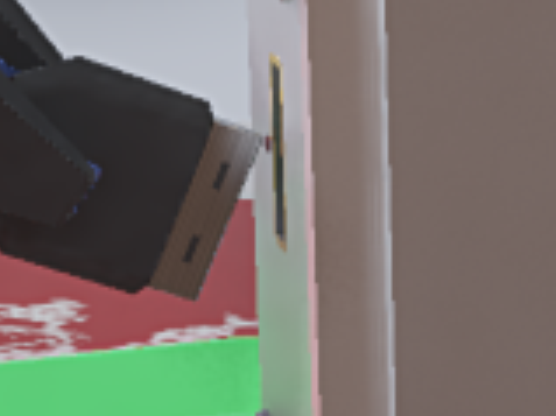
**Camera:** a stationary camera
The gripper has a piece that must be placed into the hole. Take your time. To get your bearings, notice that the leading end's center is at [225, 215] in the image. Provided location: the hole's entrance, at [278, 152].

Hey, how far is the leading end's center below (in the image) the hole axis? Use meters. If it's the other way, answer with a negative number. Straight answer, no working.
0.0067
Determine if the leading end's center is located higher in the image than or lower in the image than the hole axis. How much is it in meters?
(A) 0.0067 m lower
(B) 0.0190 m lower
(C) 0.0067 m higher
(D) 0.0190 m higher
A
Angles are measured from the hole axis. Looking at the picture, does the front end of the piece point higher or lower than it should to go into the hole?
lower
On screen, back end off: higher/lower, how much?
Higher, 23°
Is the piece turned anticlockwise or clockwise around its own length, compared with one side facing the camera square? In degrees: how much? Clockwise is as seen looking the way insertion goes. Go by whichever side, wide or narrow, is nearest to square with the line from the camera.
clockwise, 8°
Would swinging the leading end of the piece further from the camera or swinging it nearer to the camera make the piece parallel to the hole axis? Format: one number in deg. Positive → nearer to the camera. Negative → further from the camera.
10
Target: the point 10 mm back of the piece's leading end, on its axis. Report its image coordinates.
[144, 188]
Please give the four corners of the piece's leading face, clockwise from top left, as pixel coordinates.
[253, 129], [264, 137], [197, 303], [187, 293]
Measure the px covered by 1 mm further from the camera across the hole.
1.6
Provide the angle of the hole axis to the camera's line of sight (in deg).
79°
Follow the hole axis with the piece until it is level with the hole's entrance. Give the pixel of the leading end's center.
[281, 210]
